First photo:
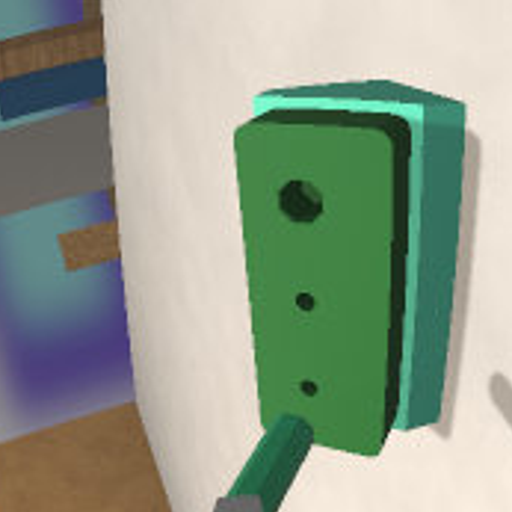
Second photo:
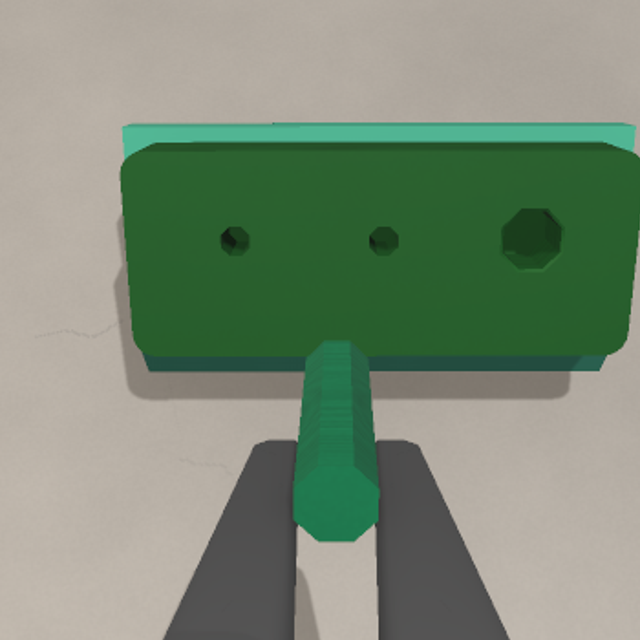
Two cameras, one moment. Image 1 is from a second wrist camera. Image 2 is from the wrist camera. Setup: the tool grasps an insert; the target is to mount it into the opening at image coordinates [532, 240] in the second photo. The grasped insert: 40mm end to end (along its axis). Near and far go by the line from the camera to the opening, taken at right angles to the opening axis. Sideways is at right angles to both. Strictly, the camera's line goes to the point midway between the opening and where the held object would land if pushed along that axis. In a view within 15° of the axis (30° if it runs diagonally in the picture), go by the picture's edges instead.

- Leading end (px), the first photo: (292, 431)
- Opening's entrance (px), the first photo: (300, 202)
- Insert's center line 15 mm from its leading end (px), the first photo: (263, 482)
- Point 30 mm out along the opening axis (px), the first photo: (241, 256)
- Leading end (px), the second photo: (337, 370)
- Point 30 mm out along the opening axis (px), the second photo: (572, 280)
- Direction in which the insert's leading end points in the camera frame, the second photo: [0.00, -0.39, 0.92]
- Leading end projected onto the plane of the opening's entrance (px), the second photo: (337, 305)
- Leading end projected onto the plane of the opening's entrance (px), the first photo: (350, 338)

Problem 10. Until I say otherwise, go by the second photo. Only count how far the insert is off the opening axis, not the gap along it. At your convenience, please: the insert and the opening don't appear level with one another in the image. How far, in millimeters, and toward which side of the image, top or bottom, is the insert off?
Toward the bottom, 10.9 mm

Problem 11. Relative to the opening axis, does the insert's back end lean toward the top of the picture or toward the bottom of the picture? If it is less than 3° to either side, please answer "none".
none

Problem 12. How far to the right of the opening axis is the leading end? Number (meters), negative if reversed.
-0.0323

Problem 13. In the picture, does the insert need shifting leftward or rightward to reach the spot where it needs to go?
It needs shifting rightward.
